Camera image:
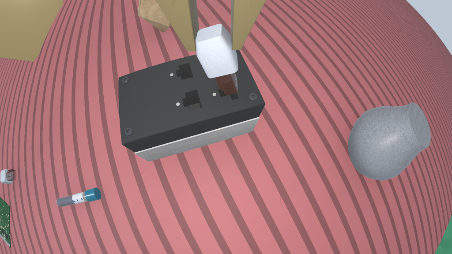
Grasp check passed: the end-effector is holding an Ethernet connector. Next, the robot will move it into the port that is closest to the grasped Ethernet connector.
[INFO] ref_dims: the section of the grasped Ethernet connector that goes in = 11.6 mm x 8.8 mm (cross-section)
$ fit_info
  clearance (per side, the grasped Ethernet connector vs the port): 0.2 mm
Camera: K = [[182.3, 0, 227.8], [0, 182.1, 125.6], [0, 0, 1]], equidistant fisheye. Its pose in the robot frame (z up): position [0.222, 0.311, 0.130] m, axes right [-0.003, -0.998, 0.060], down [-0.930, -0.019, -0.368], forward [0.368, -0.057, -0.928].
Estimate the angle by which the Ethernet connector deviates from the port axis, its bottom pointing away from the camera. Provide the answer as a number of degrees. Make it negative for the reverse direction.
-8

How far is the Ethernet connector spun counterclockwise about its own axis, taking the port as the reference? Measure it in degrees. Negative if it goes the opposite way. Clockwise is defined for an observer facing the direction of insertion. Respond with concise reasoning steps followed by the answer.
Across its bottom, its midline runs from (223, 87) to (239, 84)
Matched to the port, that would run from (224, 89) to (239, 83)
So it's rolled about 17° clockwise
=> -17

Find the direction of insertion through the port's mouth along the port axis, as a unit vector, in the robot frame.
[0.00, 0.00, -1.00]

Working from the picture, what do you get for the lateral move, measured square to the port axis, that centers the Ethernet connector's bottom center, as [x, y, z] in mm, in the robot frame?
[-0.9, 1.0, 0.0]

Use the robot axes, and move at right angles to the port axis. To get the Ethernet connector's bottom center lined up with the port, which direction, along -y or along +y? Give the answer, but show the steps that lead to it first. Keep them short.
Move right ≈ -0.9 mm, along [-0.11, -0.99, 0.00]
Move farther from the camera ≈ -1.0 mm, along [0.99, -0.11, 0.00]
y: -0.9 × -0.99 + -1.0 × -0.11 = 1.0 mm
=> +y

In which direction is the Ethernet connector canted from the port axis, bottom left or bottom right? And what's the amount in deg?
21° right

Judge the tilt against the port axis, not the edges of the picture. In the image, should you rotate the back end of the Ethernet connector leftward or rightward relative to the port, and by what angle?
Rightward, 21°

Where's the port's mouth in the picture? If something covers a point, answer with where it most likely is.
(229, 90)

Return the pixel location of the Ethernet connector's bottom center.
(231, 86)

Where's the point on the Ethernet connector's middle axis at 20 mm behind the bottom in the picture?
(219, 57)

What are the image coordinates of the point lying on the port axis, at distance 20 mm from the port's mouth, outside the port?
(232, 67)

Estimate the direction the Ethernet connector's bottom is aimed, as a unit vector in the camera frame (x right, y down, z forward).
[0.28, 0.50, 0.82]

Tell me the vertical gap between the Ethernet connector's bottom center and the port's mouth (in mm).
3.3

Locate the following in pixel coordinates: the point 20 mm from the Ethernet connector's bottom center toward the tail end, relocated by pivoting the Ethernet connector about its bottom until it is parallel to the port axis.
(234, 61)

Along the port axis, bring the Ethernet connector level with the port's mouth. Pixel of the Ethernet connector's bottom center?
(231, 89)

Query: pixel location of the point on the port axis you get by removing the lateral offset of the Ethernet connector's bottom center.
(229, 87)
